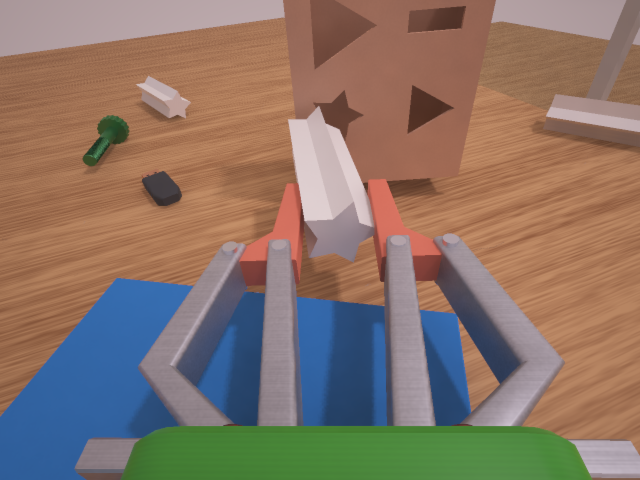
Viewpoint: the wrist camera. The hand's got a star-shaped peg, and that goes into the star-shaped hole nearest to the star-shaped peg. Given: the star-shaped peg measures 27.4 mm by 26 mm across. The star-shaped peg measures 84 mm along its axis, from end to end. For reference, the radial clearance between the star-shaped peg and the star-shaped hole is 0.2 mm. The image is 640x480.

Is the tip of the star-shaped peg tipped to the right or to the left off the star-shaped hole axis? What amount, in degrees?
6° left

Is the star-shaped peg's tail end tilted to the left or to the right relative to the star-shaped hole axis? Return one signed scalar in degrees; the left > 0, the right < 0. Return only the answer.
-6

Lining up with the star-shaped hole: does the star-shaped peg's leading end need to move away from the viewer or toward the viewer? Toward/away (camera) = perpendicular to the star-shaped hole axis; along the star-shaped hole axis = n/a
Toward

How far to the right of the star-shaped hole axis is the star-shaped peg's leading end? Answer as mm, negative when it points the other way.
-13.5

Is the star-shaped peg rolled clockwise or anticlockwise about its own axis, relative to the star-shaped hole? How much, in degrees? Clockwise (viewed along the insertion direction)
0°

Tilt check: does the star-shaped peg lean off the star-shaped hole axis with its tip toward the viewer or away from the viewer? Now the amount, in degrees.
1° toward

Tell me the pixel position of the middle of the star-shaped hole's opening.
[336, 117]

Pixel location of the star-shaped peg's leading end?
[312, 132]

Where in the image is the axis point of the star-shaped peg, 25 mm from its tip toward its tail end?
[318, 155]

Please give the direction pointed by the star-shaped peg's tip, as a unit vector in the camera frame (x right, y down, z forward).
[-0.12, -0.64, 0.76]

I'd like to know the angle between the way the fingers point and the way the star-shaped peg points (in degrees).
9

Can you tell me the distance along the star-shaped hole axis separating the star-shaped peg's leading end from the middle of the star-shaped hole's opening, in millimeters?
7.8

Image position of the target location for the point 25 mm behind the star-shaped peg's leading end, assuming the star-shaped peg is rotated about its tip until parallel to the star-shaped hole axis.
[312, 154]

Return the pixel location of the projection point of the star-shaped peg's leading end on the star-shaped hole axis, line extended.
[337, 123]

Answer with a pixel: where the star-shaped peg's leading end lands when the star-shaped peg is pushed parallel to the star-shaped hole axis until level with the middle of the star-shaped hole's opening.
[311, 126]
